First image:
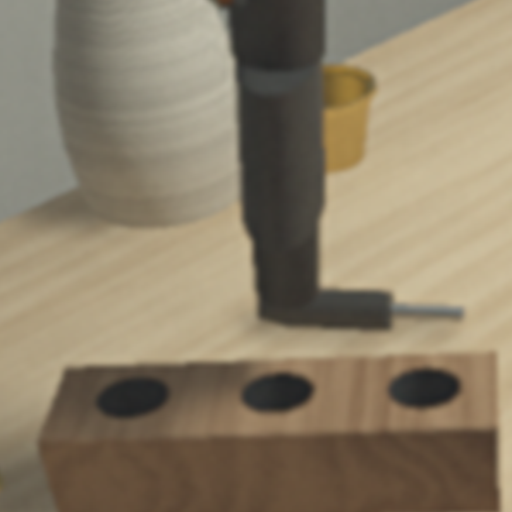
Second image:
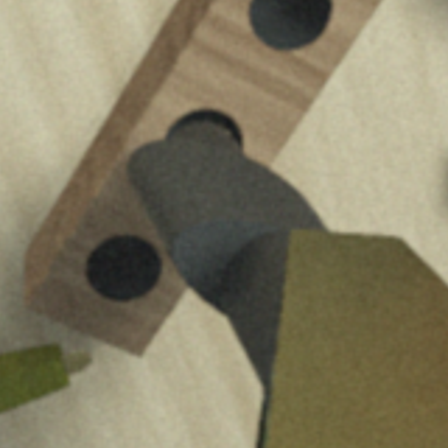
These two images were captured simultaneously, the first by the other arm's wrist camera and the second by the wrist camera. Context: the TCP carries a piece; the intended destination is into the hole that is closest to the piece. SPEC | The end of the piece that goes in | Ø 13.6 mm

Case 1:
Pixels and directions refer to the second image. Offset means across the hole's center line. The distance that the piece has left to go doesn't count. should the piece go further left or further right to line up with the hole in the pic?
further right
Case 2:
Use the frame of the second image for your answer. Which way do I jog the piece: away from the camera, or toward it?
away
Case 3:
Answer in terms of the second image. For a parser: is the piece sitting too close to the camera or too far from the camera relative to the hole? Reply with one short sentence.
It is too close to the camera.
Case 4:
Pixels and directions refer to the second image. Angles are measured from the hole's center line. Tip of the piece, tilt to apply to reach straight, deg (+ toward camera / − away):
2°
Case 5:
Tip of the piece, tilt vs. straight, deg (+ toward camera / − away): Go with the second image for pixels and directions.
-2°
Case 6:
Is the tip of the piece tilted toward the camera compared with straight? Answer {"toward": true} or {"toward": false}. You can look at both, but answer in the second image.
{"toward": false}
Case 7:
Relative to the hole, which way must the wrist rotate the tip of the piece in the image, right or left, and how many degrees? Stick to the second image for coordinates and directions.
Right, 6 degrees
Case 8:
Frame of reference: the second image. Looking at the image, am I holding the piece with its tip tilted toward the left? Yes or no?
Yes
